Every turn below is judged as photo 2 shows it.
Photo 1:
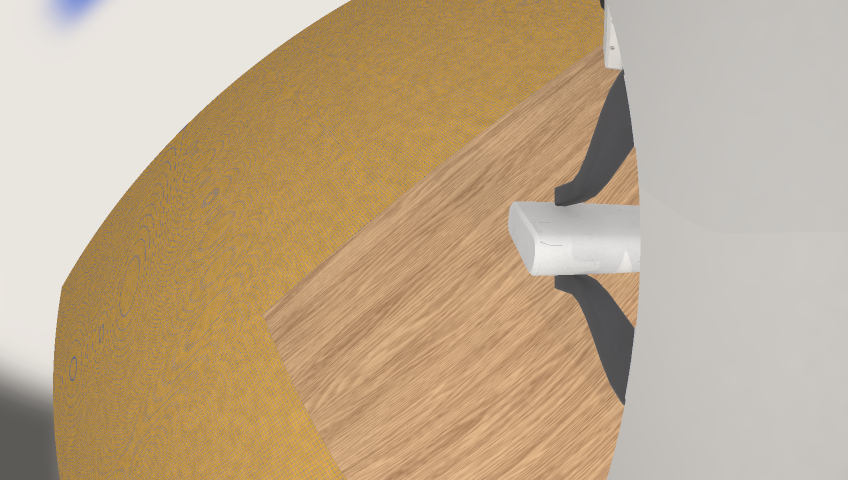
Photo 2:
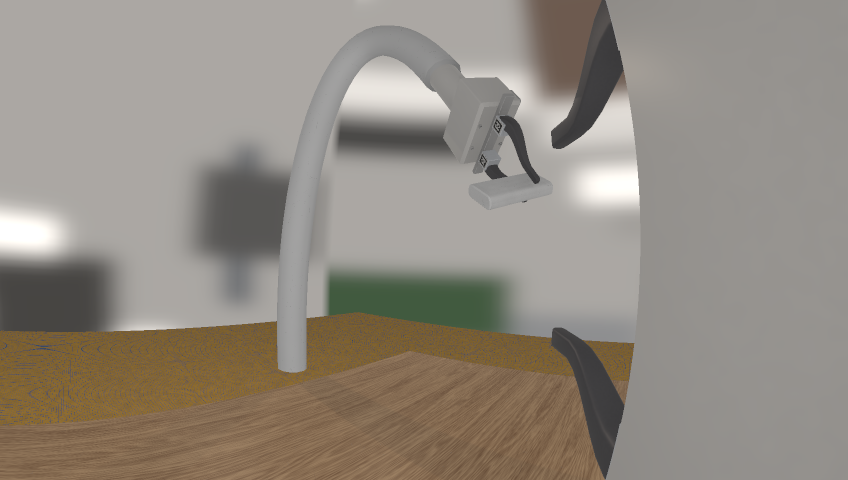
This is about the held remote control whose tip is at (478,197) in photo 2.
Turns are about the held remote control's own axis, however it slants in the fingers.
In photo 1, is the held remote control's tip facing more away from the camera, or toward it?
Away
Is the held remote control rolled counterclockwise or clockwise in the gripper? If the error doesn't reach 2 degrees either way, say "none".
Counterclockwise
